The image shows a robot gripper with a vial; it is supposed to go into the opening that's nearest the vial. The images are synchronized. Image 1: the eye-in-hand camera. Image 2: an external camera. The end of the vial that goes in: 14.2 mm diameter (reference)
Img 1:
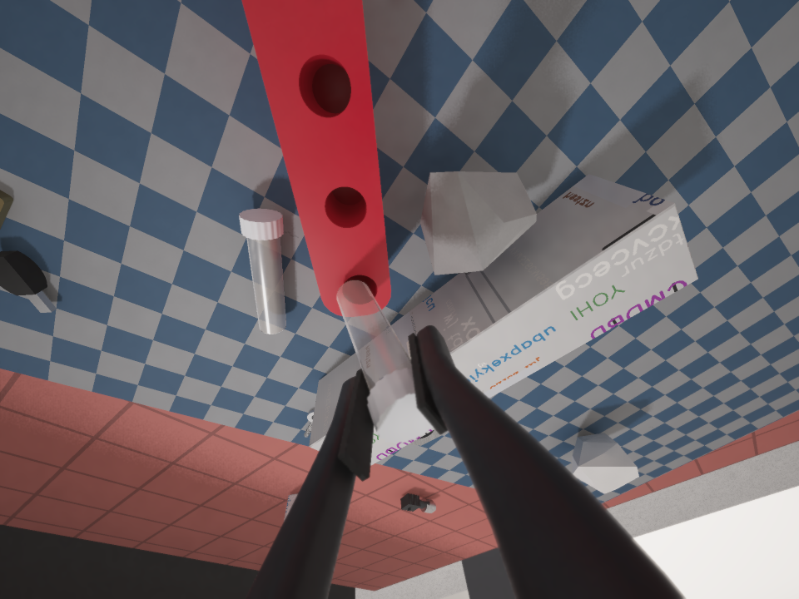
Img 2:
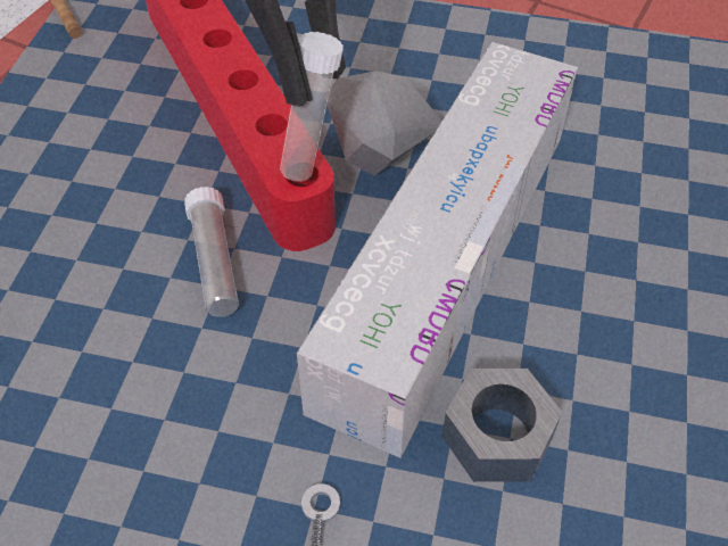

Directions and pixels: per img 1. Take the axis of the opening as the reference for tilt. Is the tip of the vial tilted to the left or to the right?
The tip is tilted to the left.

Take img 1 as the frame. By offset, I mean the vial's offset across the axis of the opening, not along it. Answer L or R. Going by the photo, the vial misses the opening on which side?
L

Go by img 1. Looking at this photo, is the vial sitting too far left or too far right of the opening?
It's sitting too far left.

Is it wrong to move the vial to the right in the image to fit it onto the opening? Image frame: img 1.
No

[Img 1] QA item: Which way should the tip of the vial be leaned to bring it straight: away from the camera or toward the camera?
The tip should be leaned 5° toward the camera.

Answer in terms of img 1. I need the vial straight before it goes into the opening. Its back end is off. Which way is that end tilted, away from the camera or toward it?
Toward the camera.
